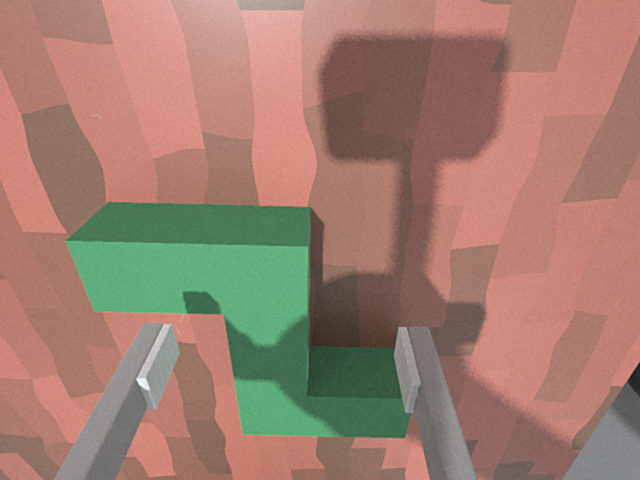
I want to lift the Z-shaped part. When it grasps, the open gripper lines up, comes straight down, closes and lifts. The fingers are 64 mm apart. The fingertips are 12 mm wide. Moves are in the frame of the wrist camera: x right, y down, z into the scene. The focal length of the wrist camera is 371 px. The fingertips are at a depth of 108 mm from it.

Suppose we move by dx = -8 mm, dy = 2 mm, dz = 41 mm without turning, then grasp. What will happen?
It's held firmly, and lifts cleanly.
